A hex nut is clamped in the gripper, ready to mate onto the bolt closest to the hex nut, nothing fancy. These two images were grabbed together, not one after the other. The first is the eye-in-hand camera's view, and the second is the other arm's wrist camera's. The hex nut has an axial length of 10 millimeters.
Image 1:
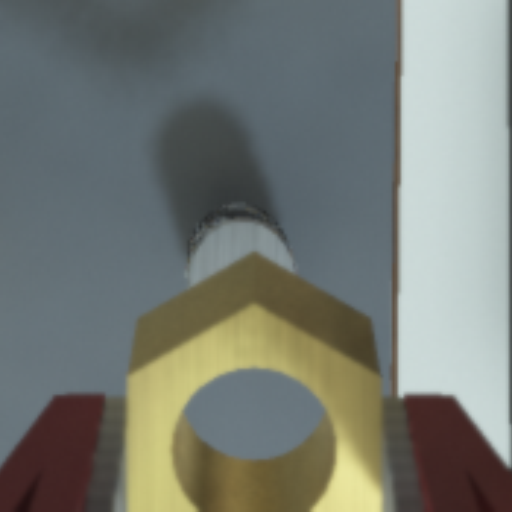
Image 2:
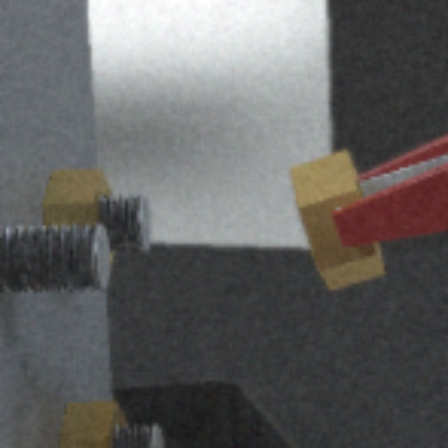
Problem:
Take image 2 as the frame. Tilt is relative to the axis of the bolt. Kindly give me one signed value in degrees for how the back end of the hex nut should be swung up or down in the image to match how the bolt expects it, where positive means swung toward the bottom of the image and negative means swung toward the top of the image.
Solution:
+16°
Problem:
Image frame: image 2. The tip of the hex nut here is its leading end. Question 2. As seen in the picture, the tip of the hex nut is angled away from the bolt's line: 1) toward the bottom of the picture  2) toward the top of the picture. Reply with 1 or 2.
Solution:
1
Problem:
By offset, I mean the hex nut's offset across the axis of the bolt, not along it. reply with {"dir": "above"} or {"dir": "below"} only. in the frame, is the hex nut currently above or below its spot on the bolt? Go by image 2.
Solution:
{"dir": "above"}
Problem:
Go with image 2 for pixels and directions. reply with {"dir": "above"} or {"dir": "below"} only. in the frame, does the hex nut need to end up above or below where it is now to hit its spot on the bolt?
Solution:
{"dir": "below"}
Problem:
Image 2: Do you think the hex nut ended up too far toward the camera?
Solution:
Yes
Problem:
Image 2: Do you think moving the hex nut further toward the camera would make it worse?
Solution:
Yes
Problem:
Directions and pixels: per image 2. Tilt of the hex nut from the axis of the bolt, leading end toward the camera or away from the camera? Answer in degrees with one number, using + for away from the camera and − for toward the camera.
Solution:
1
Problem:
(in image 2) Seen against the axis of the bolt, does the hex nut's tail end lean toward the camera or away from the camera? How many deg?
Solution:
toward, 1 degree
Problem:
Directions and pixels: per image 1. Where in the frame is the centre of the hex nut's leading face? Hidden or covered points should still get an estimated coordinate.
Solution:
(254, 384)
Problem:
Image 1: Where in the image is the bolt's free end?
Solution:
(242, 276)
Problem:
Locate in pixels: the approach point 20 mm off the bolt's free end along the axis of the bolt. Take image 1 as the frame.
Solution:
(248, 305)
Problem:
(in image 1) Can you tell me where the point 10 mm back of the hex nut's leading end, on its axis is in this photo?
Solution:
(254, 448)
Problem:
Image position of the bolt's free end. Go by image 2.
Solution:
(103, 257)
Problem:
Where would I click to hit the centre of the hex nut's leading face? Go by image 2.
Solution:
(309, 230)
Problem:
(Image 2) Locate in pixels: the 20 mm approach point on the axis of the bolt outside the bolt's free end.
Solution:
(219, 254)
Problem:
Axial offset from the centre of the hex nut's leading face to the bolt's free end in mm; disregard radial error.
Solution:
35.6 mm
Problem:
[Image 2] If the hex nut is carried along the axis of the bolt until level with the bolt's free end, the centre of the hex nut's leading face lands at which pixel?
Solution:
(102, 235)
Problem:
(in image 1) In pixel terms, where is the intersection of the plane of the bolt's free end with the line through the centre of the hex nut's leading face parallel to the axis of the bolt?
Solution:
(241, 316)
